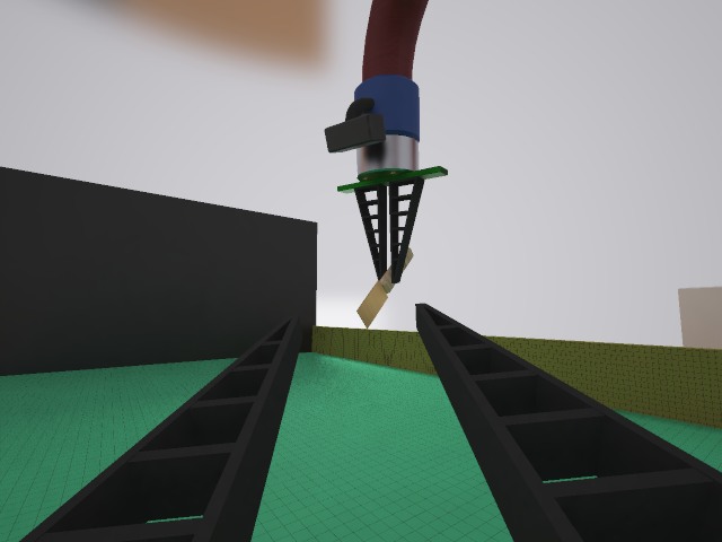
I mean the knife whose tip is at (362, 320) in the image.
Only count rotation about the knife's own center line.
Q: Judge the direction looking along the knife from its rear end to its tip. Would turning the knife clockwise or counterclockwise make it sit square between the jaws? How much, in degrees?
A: 5 degrees counterclockwise
